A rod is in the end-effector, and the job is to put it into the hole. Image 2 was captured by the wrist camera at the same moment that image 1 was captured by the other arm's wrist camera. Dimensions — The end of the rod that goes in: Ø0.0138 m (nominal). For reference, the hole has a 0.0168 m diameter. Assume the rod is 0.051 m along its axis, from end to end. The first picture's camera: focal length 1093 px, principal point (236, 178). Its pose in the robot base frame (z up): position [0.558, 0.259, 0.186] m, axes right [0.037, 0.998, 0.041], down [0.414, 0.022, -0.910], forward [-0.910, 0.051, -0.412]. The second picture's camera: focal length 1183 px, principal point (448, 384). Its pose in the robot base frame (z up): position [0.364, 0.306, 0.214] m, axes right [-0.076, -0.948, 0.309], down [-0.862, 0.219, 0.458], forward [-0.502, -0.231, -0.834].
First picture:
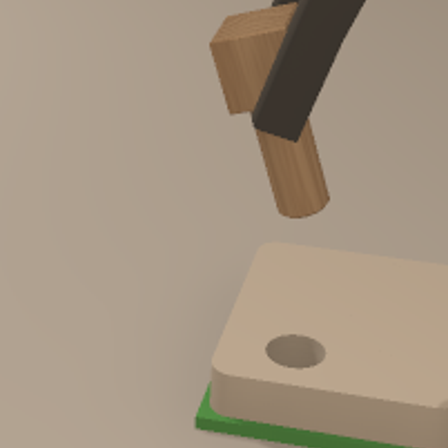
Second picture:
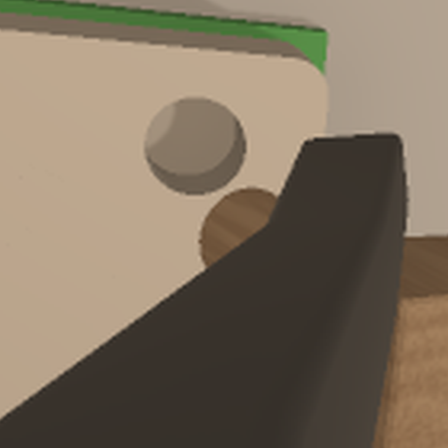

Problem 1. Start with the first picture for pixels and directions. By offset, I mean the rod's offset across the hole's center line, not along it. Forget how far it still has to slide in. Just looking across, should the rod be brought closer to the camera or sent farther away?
farther away
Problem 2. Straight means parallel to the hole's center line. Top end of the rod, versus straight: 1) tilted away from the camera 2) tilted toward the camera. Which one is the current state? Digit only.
2
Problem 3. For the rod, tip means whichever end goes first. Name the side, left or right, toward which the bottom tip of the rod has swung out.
right
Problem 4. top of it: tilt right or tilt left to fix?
right
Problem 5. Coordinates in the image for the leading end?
(304, 206)
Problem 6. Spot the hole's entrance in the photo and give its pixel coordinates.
(295, 351)
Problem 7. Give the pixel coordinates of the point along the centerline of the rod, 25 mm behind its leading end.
(280, 120)
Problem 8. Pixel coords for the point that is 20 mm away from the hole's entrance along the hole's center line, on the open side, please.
(300, 288)
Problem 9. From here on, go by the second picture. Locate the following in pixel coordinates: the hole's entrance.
(196, 147)
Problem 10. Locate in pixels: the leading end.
(243, 235)
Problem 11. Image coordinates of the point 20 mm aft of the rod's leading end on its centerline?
(317, 282)
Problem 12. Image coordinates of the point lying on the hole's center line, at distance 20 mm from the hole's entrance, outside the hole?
(213, 185)
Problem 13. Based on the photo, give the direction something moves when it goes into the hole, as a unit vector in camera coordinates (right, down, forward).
[-0.31, -0.46, 0.83]
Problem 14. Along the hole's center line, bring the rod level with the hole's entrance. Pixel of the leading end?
(199, 140)
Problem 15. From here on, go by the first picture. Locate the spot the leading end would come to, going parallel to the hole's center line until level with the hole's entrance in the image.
(293, 353)
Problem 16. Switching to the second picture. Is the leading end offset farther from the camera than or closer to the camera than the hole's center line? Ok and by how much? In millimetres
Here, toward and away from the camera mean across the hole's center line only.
0.9 mm closer
